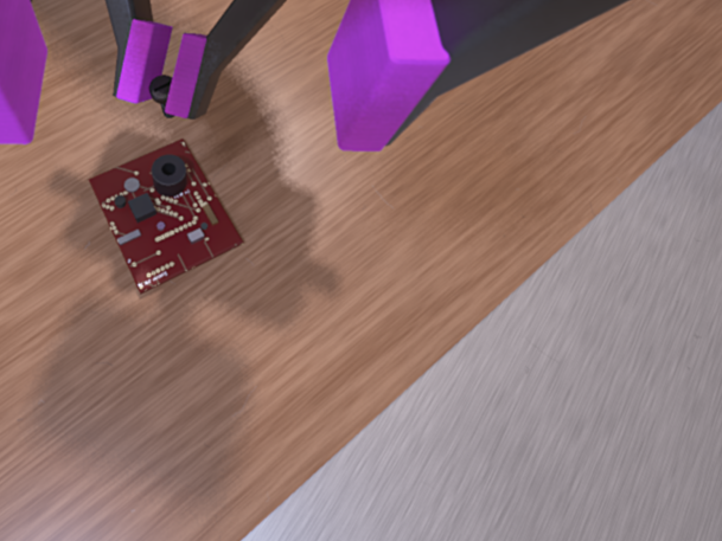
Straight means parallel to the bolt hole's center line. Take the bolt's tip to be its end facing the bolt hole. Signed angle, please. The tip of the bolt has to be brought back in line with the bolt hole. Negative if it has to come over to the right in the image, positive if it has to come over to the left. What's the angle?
5°
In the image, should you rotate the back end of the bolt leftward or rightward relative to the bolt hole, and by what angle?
Rightward, 5°
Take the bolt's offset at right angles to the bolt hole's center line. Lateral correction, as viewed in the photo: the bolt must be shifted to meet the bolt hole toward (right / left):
Left
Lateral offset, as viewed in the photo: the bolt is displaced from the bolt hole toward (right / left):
Right
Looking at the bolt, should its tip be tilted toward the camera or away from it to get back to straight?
toward
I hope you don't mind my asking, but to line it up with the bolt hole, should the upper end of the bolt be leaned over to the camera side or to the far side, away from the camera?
Far side
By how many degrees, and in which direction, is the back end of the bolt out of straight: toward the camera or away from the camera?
7°, toward the camera
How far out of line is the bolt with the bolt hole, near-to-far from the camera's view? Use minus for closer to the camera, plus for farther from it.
+5.7 mm
